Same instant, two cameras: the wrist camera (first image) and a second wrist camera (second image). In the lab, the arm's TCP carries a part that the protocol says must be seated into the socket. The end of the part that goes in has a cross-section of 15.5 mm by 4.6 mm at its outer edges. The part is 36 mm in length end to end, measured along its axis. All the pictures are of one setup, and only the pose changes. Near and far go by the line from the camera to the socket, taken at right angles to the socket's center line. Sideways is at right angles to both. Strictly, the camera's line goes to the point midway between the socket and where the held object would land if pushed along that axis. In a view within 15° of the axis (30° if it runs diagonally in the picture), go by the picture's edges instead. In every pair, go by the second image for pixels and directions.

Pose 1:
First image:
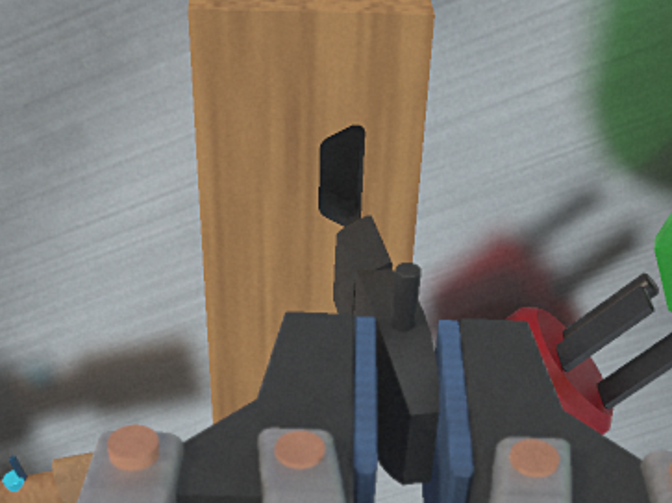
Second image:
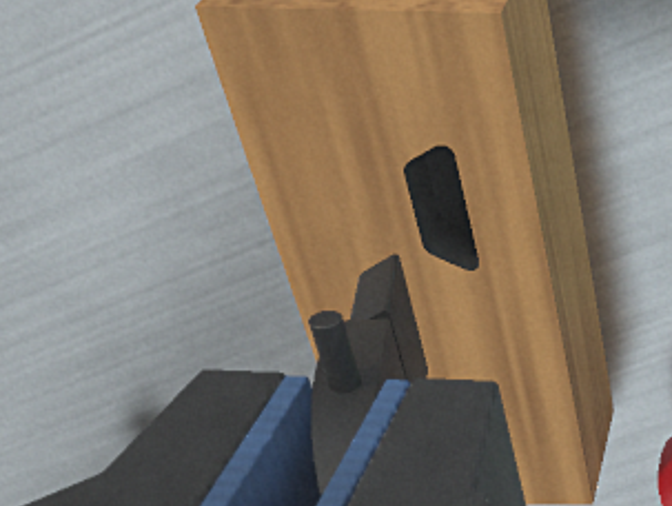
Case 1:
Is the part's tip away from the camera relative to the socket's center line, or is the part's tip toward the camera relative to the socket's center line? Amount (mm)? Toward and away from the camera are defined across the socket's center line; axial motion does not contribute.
toward, 0.3 mm
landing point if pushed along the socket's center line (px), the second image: (441, 208)

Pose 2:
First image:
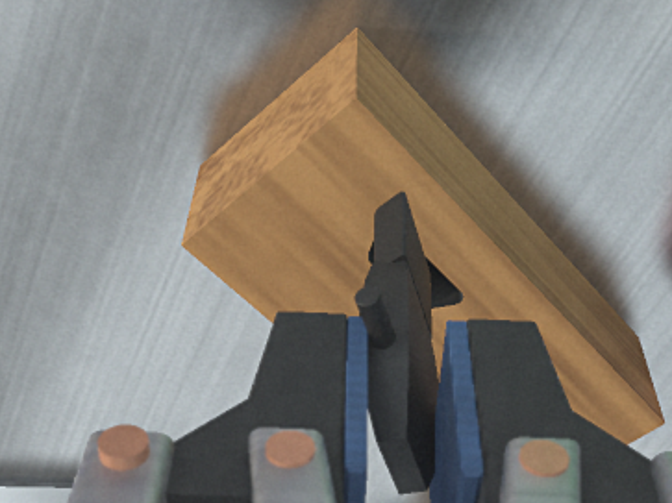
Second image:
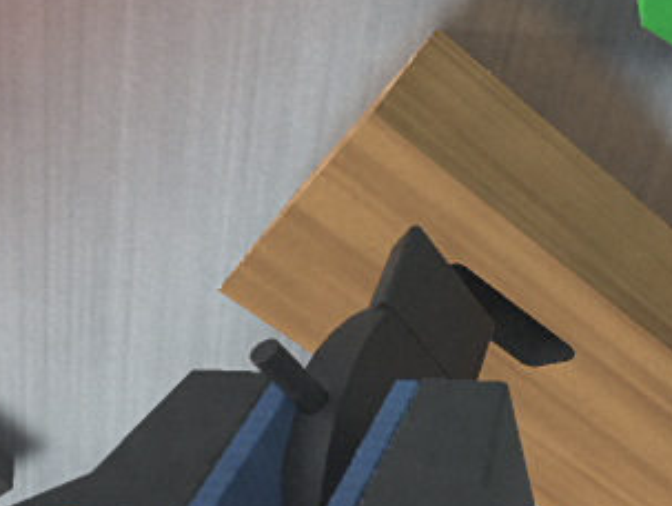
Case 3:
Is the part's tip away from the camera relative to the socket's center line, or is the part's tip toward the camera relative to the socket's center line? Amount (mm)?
toward, 8.4 mm
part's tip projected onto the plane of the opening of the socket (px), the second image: (462, 237)

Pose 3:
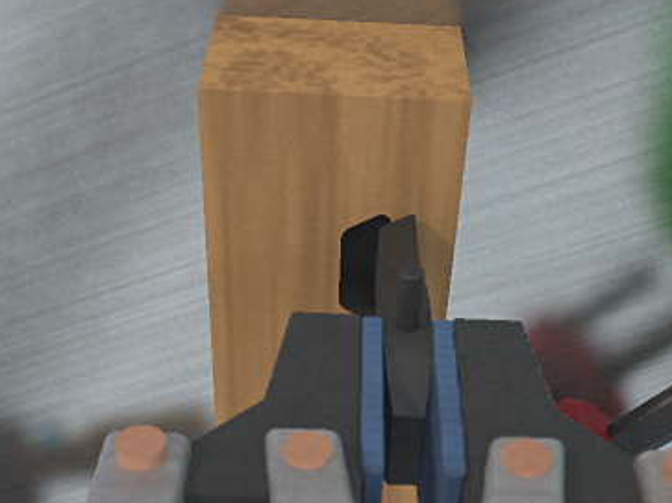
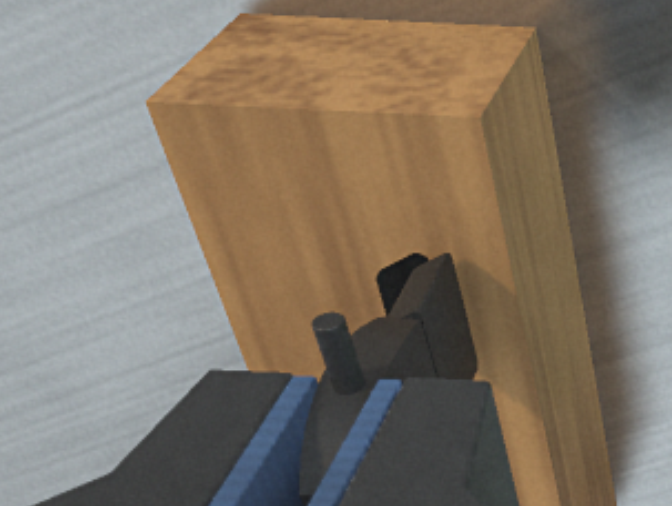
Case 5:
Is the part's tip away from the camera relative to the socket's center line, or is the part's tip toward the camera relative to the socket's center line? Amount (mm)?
toward, 3.9 mm
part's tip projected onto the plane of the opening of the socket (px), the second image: (447, 305)

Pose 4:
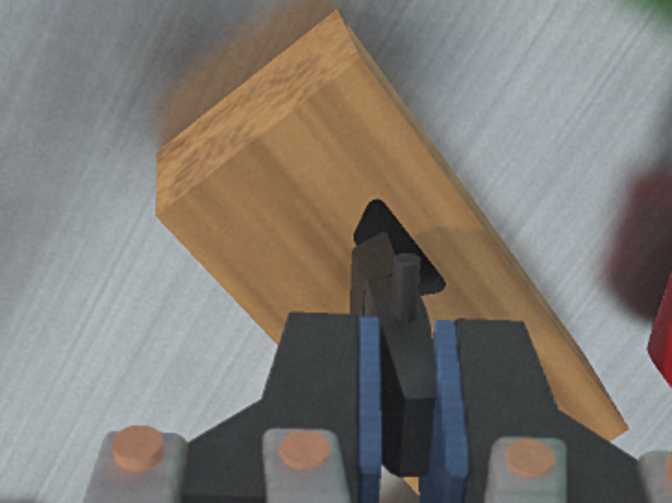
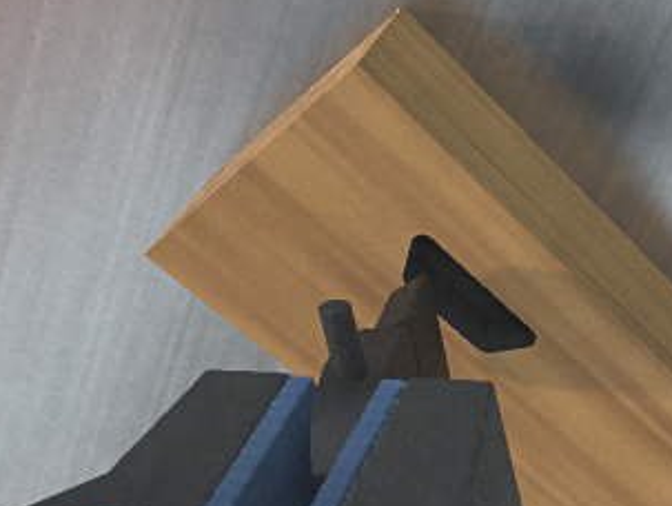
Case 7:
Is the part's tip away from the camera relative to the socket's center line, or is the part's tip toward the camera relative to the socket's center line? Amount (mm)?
away, 4.0 mm
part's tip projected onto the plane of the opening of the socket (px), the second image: (426, 321)
